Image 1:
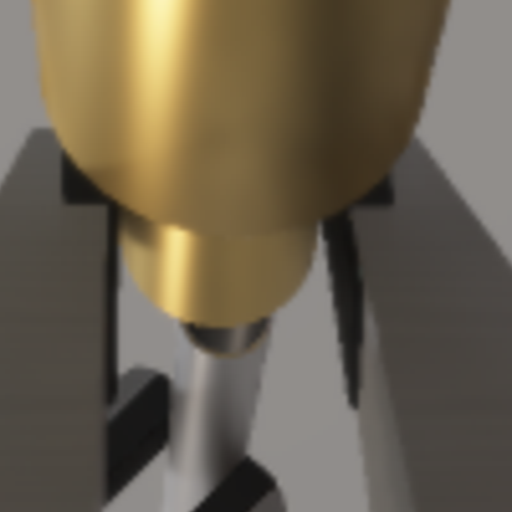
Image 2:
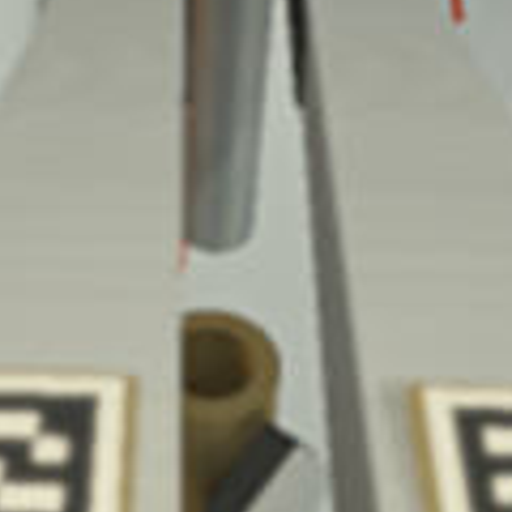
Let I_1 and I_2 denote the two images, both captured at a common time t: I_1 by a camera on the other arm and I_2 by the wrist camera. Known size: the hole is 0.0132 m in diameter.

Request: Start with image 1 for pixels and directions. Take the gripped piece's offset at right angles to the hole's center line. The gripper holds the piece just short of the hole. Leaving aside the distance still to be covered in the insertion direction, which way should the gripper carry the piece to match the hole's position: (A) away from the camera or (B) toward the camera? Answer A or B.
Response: B
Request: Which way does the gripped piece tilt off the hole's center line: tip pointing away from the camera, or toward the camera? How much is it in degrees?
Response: 1 degree toward
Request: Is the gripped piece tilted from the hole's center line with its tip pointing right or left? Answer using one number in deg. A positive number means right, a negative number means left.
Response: 1
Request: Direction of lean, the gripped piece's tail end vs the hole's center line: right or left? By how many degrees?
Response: 1 degree left
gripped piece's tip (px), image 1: [226, 313]
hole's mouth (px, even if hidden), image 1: [218, 235]
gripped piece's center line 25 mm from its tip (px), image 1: [216, 385]
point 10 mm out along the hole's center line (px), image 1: [215, 273]
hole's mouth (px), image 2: [210, 363]
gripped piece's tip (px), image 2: [214, 224]
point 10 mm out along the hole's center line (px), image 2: [212, 313]
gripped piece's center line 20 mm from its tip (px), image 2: [222, 110]
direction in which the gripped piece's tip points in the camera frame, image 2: [-0.03, 0.85, 0.52]
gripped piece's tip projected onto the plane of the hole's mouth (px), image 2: [208, 351]
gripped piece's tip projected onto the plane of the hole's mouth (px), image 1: [234, 223]
